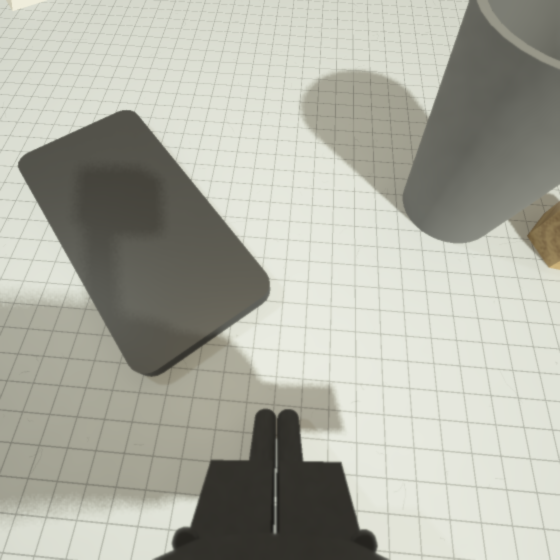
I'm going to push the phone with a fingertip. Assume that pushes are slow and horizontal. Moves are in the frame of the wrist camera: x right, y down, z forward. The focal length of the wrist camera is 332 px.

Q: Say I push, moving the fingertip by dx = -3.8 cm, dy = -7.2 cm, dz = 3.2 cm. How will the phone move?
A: It slides, and turns counterclockwise by about 10° (seen from above).

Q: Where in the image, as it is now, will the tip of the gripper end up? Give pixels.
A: [204, 260]

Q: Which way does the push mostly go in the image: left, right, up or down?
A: up

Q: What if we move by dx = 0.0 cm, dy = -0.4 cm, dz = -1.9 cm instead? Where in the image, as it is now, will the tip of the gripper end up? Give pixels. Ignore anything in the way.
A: [276, 434]

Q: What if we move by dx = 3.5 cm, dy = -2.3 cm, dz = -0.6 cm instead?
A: [362, 373]

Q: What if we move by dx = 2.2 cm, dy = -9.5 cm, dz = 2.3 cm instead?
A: [321, 212]

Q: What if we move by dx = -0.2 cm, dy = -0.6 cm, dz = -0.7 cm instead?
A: [272, 414]
